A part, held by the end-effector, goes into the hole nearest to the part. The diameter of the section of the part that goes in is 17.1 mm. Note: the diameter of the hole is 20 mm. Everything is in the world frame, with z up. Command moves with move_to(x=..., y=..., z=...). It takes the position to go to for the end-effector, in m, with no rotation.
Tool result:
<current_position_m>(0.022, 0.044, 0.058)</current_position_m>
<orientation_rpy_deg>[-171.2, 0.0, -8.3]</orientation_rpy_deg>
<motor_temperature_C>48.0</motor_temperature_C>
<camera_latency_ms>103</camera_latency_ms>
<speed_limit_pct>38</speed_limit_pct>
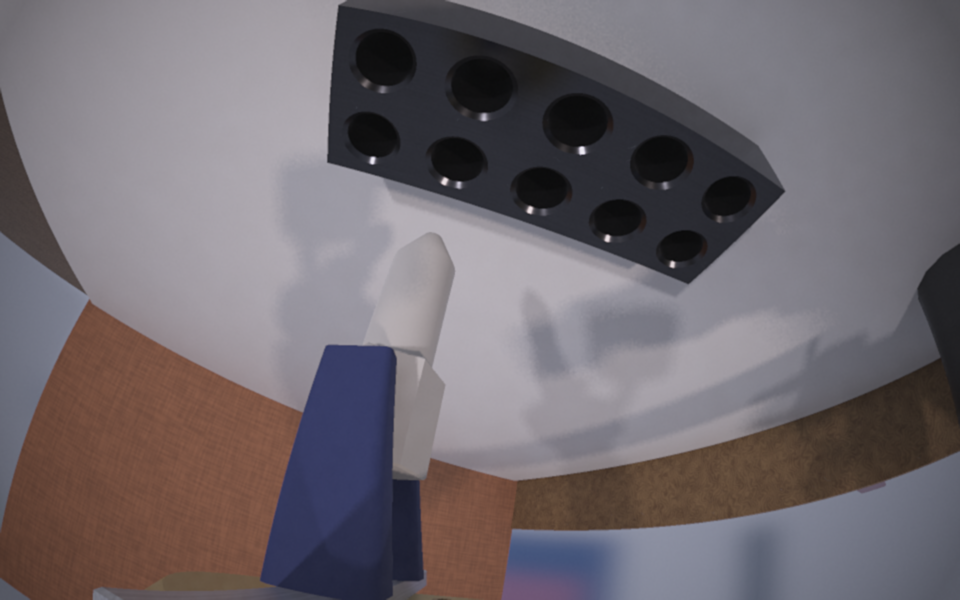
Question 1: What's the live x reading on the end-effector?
0.022

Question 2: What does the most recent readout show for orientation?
[-171.2, 0.0, -8.3]

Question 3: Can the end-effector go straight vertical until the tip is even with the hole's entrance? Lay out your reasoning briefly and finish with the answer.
Now at (0.022, 0.044, 0.058)
Move by (0.000, 0.000, -0.042)
x: 0.022 + 0.000 = 0.022
y: 0.044 + 0.000 = 0.044
z: 0.058 - 0.042 = 0.016
So: move_to(x=0.022, y=0.044, z=0.016)

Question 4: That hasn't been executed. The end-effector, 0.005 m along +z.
move_to(x=0.022, y=0.044, z=0.063)
